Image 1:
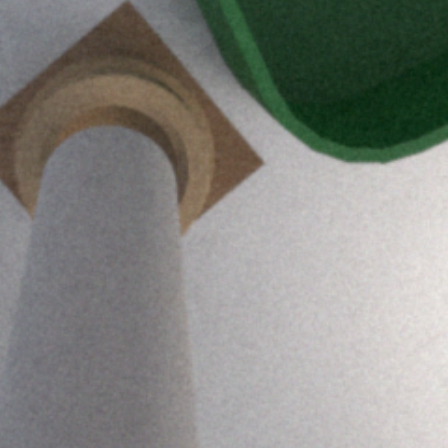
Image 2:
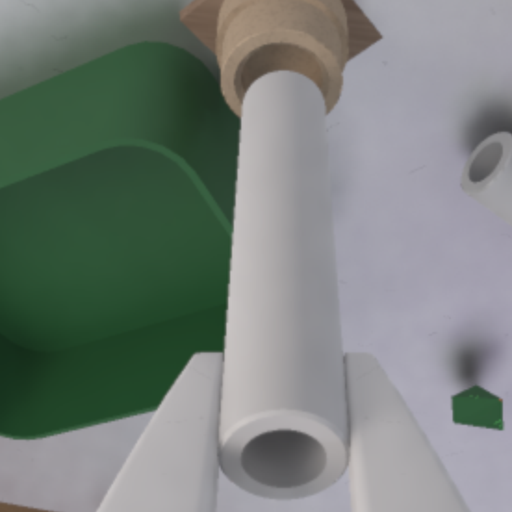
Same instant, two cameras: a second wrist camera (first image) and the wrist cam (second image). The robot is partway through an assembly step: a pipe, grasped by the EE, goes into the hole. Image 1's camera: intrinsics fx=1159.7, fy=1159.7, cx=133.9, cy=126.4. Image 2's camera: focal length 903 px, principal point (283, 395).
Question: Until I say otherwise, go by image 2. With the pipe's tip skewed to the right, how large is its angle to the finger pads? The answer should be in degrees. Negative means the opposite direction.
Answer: 0
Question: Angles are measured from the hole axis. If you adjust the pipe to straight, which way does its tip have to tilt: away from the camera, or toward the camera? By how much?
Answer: Toward the camera, 13 degrees
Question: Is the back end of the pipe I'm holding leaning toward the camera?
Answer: Yes.
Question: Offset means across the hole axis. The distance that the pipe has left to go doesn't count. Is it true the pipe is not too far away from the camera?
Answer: Yes
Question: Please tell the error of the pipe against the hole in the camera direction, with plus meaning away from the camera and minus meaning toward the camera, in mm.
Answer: -1.2 mm
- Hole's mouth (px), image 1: (113, 170)
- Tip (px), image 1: (108, 189)
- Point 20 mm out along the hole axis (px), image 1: (112, 189)
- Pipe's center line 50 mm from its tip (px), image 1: (100, 337)
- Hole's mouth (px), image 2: (281, 84)
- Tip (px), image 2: (283, 110)
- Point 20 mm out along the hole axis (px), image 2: (281, 130)
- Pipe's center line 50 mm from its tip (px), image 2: (283, 207)
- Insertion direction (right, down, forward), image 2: [0.01, -0.83, 0.55]
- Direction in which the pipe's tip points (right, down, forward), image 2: [0.00, -0.69, 0.72]
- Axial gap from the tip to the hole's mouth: 0.0132 m
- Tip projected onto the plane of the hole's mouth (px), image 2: (284, 80)
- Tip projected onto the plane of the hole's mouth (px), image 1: (109, 176)
